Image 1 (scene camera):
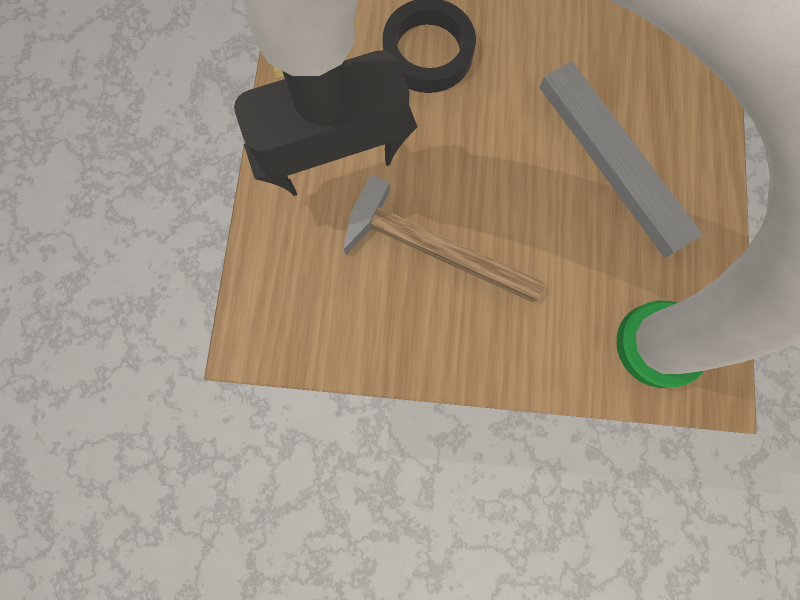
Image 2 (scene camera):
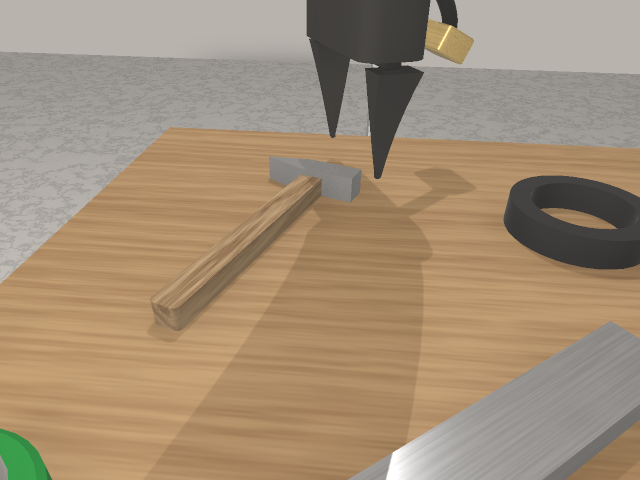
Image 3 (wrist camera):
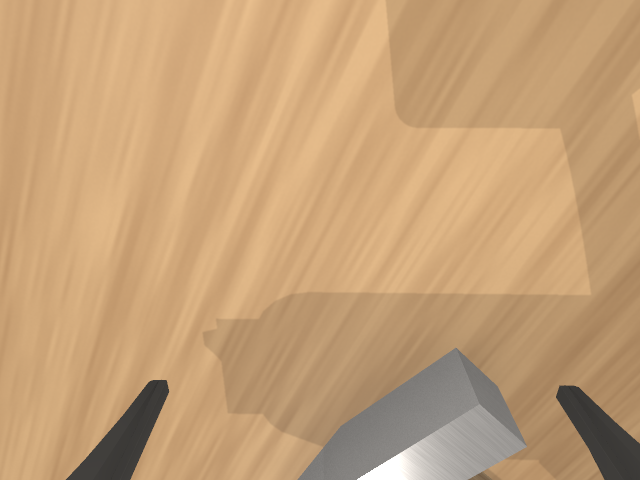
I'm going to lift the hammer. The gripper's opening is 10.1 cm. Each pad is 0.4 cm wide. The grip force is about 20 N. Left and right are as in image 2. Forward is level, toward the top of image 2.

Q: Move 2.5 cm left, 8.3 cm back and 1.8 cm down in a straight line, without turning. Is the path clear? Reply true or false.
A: false
